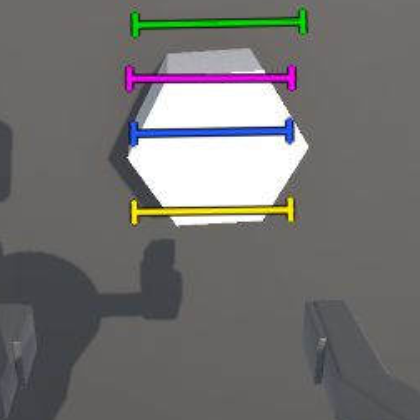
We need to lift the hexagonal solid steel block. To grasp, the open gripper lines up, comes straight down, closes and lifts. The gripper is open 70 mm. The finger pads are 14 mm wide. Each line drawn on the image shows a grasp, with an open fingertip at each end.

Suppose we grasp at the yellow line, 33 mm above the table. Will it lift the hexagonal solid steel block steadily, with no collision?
No
